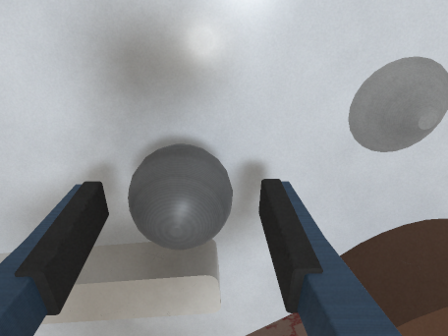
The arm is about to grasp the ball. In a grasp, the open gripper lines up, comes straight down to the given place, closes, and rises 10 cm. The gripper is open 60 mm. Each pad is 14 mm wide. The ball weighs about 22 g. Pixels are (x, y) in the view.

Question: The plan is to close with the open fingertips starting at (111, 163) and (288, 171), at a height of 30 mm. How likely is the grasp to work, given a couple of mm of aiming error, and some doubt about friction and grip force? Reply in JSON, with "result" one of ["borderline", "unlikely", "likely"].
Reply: {"result": "unlikely"}
